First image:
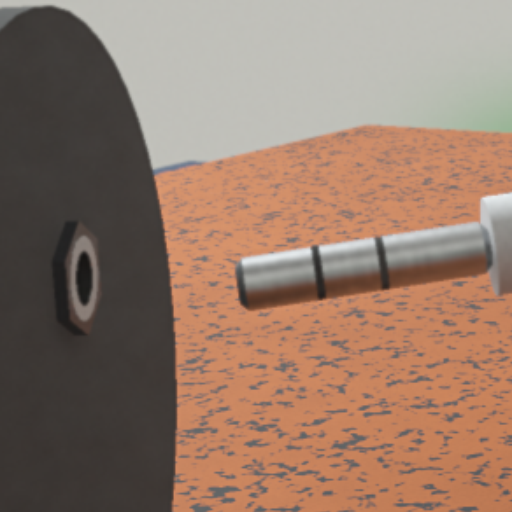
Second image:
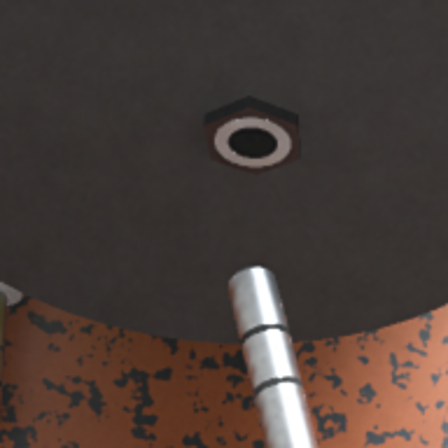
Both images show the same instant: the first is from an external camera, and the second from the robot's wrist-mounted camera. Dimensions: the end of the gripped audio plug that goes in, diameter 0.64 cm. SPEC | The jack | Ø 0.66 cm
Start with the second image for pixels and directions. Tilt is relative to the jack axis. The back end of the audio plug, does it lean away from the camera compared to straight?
No

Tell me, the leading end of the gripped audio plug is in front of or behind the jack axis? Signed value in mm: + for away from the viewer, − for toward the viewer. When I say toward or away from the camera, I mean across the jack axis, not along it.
1

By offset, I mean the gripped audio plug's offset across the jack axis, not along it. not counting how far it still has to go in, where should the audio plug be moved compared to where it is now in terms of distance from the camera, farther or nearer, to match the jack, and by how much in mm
nearer, 1 mm

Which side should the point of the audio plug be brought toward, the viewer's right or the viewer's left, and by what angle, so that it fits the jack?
The viewer's right, 13°

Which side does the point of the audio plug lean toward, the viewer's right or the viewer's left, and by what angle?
The viewer's left, 13°
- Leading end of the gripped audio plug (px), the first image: [237, 285]
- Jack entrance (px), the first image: [84, 278]
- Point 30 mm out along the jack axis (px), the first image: [336, 270]
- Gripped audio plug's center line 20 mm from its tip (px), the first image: [406, 259]
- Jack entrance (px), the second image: [252, 143]
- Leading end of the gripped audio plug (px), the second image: [250, 277]
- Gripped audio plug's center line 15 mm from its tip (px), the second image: [275, 378]
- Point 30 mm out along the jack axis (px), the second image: [249, 356]
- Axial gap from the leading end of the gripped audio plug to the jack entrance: 18 mm
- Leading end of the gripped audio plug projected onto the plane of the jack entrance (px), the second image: [251, 149]
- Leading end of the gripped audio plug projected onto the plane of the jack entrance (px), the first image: [84, 290]

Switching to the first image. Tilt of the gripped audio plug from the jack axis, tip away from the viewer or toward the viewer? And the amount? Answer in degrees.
Toward, 12 deg

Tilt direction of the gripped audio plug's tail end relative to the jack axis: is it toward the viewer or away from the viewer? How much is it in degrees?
Away, 12 deg
